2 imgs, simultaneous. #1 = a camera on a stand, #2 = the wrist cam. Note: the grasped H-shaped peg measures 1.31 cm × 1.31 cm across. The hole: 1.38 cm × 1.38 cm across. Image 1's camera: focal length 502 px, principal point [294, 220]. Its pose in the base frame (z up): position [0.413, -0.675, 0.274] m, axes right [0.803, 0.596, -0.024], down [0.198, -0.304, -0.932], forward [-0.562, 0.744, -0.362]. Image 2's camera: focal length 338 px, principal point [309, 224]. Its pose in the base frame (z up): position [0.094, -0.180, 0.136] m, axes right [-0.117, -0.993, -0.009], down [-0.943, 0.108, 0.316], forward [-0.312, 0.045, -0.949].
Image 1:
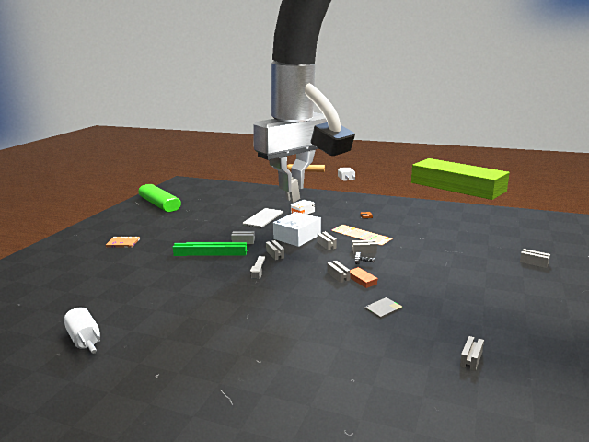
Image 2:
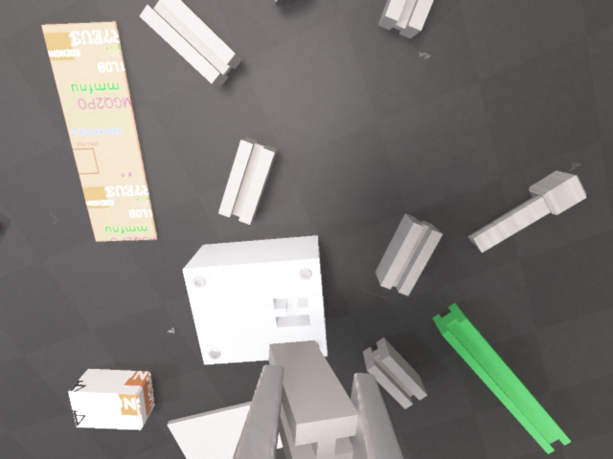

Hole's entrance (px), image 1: [291, 223]
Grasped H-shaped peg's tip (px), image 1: [293, 198]
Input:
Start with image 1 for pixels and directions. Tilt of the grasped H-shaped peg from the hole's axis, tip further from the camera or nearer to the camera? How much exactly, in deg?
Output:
Further, 18 degrees
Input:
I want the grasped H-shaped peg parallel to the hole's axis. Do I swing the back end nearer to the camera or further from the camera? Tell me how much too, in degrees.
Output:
Further, 18 degrees
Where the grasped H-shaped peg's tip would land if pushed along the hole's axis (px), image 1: [294, 224]
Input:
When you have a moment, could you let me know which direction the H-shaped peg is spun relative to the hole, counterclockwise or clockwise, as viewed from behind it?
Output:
Clockwise
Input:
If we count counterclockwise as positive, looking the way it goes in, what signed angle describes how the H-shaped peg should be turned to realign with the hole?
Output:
10°
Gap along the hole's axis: 38 mm
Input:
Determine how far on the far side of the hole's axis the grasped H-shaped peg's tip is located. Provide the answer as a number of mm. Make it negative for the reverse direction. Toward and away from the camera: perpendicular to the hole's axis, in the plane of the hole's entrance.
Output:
-7
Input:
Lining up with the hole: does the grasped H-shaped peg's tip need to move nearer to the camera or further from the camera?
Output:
Further
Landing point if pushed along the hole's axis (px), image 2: [296, 295]
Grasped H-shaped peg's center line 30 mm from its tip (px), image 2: [325, 447]
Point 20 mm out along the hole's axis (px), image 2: [288, 344]
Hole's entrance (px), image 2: [291, 311]
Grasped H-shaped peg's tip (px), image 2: [290, 363]
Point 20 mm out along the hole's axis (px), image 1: [290, 209]
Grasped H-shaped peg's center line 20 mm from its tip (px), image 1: [291, 186]
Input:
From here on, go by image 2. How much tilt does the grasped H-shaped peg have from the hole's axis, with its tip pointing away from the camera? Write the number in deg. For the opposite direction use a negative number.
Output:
10
